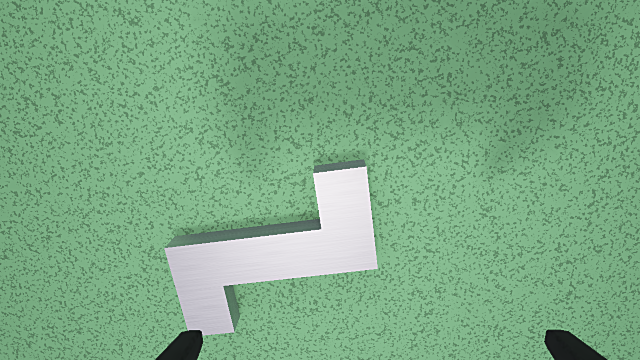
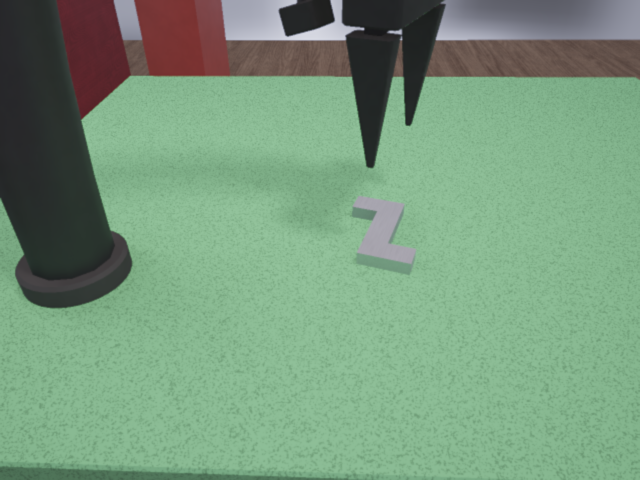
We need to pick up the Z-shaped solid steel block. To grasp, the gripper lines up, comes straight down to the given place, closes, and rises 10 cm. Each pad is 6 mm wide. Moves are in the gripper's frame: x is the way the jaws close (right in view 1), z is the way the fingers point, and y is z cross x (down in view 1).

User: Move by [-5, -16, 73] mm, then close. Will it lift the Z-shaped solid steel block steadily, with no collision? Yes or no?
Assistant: Yes

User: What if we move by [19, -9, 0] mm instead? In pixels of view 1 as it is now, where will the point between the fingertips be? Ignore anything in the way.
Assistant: [442, 309]
